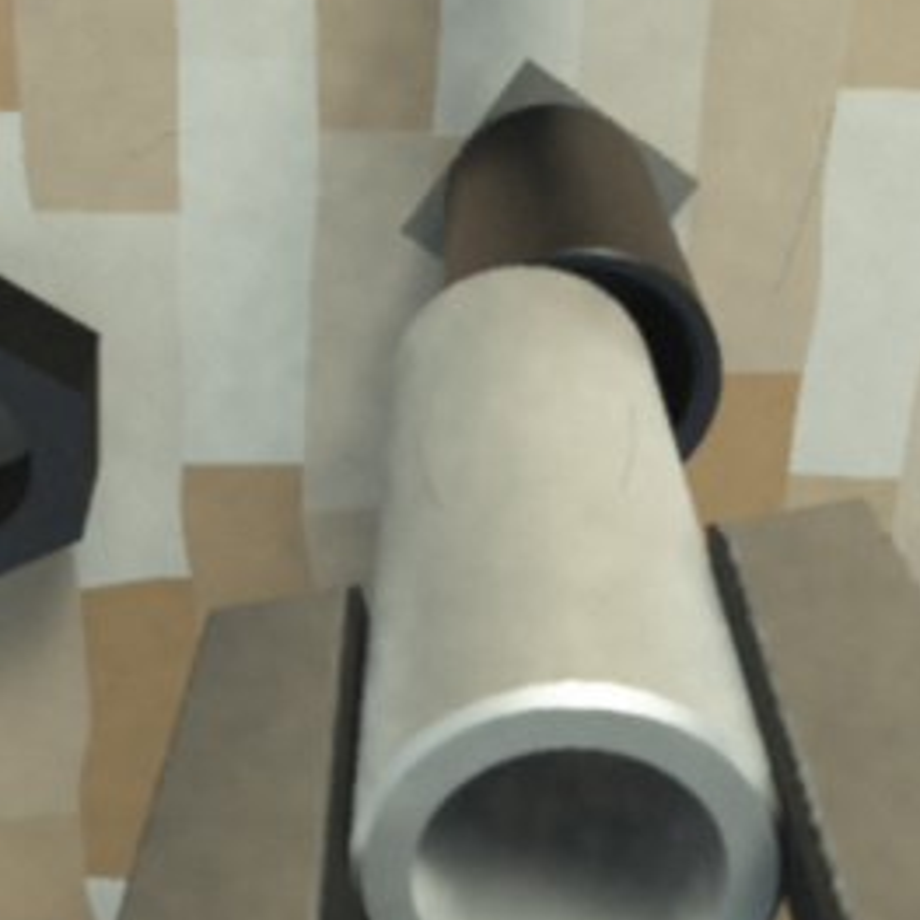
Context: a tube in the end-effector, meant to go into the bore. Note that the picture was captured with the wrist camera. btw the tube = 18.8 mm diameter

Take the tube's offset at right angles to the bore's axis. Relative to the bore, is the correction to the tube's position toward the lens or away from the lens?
Away from the lens

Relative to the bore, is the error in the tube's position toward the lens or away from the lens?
Toward the lens

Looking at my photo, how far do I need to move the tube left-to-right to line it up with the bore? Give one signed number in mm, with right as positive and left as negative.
+5 mm
